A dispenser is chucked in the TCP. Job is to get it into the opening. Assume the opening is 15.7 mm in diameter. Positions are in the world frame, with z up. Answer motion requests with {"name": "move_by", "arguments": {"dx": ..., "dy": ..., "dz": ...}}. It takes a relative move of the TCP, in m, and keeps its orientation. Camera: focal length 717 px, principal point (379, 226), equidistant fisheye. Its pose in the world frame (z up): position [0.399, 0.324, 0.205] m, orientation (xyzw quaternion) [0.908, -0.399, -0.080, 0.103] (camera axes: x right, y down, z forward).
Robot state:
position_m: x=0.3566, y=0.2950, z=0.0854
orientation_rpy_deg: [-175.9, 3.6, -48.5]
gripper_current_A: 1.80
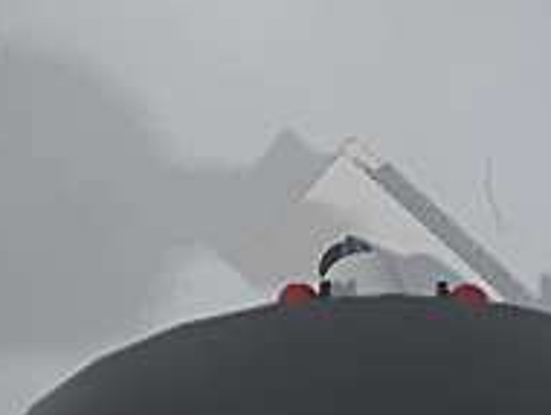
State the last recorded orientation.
[-175.9, 3.6, -48.5]

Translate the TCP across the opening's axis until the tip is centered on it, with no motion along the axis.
{"name": "move_by", "arguments": {"dx": -0.0064, "dy": -0.0058, "dz": 0.0000}}
